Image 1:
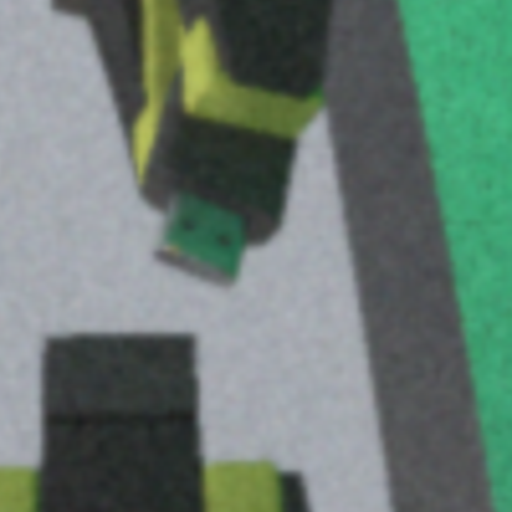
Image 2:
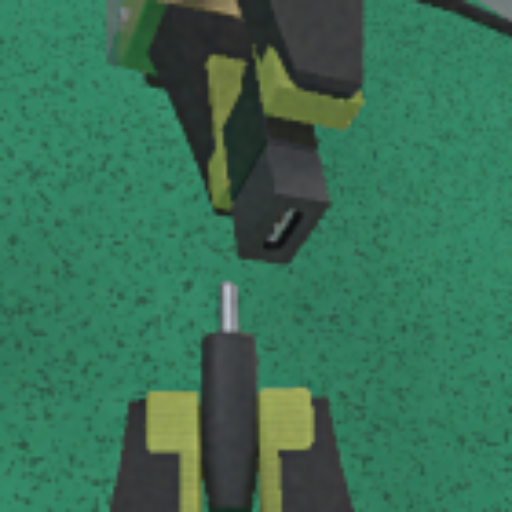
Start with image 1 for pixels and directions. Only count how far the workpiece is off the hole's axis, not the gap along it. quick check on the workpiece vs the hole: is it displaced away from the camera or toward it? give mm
toward the camera, 5.1 mm
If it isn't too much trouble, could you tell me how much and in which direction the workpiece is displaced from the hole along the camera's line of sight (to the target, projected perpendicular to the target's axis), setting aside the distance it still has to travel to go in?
5.1 mm toward the camera
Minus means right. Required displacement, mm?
6.9 mm
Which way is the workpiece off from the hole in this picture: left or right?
right
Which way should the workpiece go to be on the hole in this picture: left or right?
left
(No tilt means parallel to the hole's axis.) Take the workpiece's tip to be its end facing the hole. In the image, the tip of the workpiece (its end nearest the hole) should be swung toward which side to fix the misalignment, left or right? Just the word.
right
